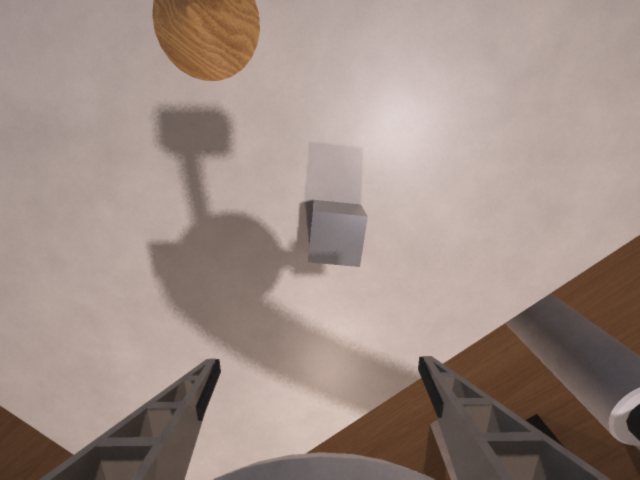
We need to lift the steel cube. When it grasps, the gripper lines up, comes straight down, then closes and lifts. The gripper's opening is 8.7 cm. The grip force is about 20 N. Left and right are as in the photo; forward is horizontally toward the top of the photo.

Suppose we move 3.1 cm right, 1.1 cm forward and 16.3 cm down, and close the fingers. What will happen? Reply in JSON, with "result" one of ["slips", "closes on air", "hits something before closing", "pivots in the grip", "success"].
{"result": "success"}

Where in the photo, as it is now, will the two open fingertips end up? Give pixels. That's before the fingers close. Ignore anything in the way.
[304, 231] and [401, 230]

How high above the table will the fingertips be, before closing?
1.9 cm

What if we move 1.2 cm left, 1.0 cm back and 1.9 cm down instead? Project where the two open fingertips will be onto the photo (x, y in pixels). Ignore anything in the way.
[209, 357] and [382, 355]

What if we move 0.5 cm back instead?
[221, 374] and [417, 372]
